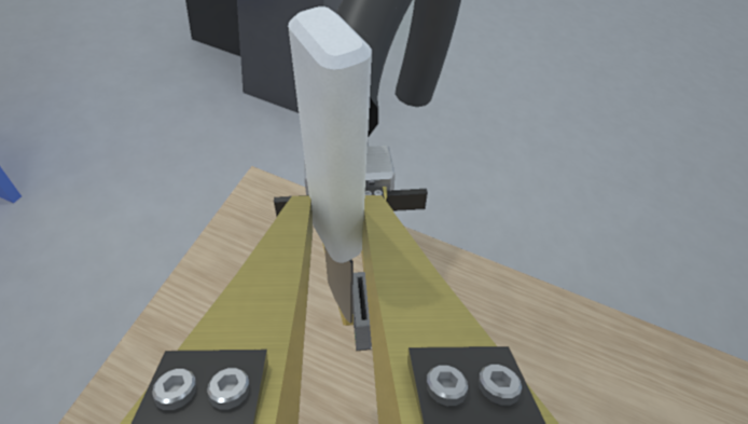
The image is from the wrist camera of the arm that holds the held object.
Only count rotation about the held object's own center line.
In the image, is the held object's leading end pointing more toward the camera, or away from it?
Away
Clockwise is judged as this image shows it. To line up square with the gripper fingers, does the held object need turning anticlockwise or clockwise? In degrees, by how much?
Clockwise, 27°
